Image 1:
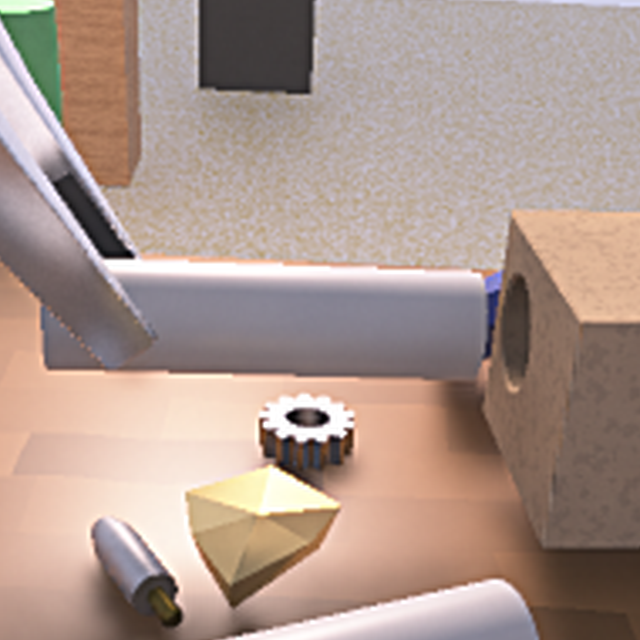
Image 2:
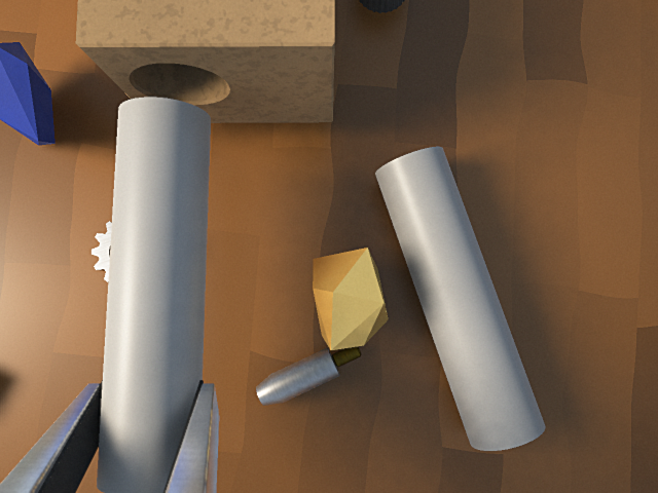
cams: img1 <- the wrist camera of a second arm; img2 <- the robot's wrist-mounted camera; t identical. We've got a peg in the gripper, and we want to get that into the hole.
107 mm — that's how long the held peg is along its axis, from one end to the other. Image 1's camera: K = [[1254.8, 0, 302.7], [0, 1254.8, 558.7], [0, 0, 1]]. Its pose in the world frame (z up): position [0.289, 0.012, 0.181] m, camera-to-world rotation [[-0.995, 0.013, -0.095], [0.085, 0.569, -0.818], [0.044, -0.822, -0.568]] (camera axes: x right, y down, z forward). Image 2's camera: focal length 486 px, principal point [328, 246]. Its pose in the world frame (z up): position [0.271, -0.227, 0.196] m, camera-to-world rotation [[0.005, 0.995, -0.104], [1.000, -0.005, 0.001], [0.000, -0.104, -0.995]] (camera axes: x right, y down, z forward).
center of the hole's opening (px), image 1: [514, 332]
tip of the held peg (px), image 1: [474, 327]
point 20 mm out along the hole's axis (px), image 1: [436, 332]
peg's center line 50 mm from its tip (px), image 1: [277, 321]
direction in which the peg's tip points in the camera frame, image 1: [0.99, 0.01, 0.10]
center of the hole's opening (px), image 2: [181, 86]
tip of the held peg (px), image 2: [166, 116]
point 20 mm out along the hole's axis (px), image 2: [179, 148]
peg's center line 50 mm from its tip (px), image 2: [158, 277]
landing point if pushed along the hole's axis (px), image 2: [166, 86]
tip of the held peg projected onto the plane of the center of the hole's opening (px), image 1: [510, 327]
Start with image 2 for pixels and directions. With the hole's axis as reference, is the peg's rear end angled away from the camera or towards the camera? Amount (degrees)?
towards, 1.3°
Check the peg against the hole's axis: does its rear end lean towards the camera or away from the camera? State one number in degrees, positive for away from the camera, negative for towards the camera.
-1.3
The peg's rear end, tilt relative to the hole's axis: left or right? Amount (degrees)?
left, 0.7°
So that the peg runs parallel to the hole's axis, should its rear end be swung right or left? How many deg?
right, 0.7°
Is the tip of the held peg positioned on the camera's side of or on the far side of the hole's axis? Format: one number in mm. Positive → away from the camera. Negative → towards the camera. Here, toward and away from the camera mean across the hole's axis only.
2
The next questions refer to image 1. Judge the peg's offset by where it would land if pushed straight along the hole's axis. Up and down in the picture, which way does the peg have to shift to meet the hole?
Down
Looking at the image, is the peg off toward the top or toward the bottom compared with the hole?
It's off toward the top of the image.
